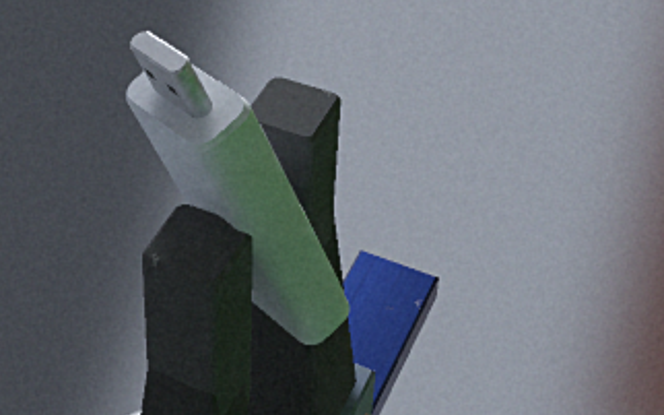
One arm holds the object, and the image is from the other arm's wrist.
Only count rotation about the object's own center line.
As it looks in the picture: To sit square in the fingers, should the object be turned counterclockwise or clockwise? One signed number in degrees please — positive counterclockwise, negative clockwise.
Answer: 27
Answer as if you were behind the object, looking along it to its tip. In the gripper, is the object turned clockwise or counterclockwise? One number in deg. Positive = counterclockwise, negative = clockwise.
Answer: 27
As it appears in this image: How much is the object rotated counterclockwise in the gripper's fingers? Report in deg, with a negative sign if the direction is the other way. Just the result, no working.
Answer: -27
